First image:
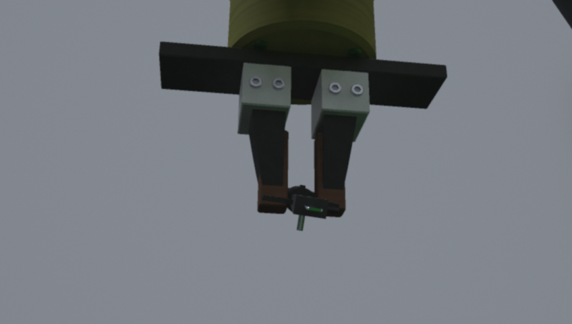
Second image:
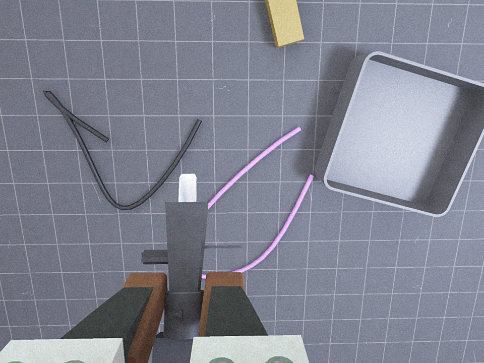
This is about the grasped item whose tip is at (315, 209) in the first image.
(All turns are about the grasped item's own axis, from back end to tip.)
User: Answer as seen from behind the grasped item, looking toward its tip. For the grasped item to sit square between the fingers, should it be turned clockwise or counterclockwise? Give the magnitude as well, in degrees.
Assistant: clockwise, 5.3 deg
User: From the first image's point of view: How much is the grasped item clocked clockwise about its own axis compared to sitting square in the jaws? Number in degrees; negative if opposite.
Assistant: +5.3
